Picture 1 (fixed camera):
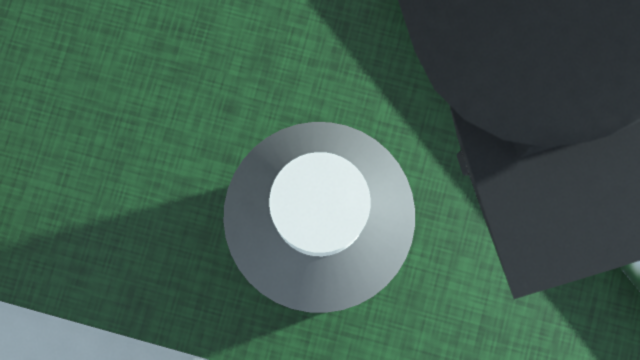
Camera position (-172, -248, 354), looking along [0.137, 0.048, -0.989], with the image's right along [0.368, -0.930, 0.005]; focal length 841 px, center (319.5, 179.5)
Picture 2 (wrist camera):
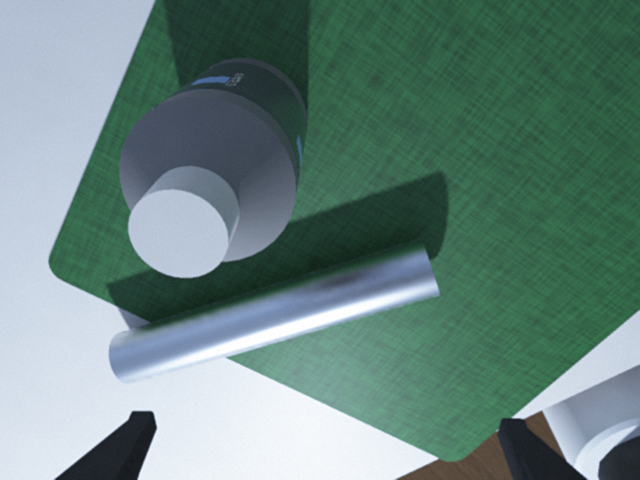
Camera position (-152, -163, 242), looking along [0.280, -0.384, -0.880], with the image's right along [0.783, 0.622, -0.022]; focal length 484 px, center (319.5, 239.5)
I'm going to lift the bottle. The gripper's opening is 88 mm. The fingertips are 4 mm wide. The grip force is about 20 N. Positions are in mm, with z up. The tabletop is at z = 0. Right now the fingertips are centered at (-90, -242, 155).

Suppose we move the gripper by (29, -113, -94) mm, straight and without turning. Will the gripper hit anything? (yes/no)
no

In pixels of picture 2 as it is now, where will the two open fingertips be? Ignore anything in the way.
(155, 416) and (319, 420)
